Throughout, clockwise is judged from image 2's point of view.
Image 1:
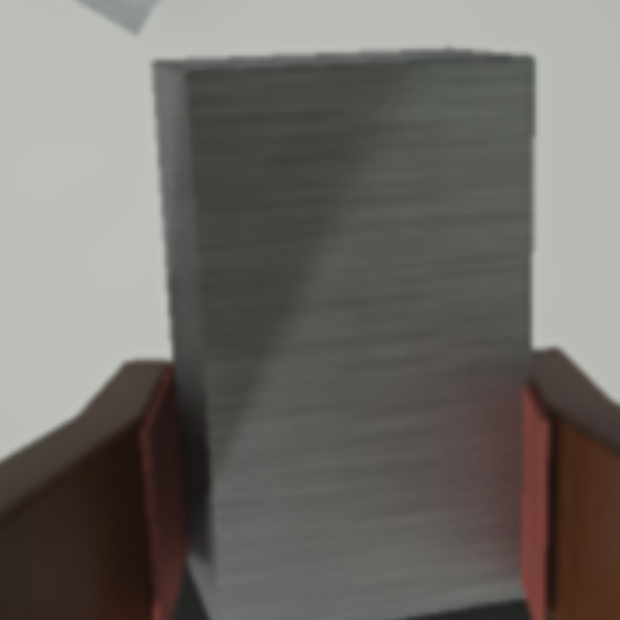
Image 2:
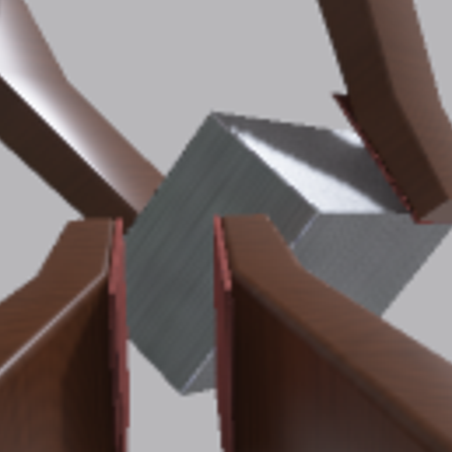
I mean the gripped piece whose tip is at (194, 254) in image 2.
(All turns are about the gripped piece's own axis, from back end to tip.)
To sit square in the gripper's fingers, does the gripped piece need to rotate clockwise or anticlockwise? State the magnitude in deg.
Clockwise, 16°
